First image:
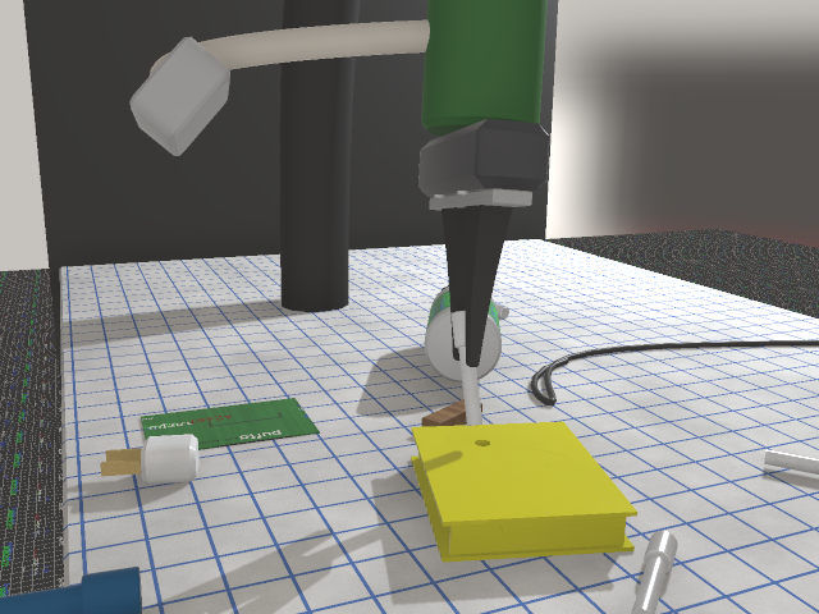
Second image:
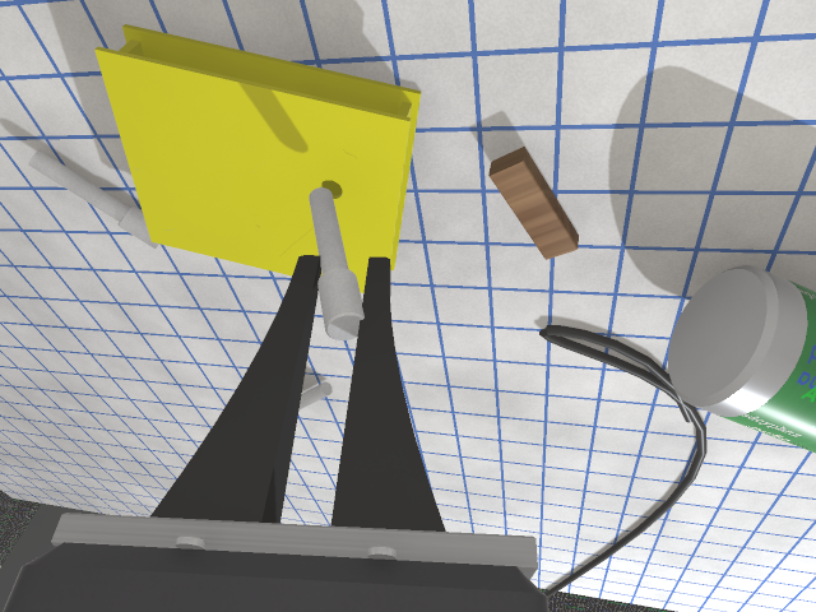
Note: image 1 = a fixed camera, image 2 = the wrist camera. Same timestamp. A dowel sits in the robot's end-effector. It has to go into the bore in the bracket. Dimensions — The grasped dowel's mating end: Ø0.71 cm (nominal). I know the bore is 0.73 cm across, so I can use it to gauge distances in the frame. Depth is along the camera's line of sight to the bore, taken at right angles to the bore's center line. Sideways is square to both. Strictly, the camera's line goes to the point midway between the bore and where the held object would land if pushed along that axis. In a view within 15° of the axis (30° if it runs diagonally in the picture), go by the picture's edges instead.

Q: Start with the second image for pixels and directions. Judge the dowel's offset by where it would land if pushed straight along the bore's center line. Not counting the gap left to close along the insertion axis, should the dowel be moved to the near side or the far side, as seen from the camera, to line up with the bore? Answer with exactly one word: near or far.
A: far
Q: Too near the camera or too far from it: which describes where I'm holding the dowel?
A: Too near the camera.
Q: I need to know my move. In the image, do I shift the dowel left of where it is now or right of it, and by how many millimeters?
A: Right of it, 1.8 mm
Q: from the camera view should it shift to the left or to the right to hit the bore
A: to the right
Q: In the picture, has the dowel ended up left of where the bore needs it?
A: Yes
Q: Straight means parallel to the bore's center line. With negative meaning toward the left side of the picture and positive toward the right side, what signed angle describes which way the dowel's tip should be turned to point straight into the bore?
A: +21.6°
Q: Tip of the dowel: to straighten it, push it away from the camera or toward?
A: Toward
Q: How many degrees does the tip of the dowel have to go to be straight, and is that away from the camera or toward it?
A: 11.8°, toward the camera
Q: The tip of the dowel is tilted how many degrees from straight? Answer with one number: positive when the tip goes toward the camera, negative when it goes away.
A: -11.8°
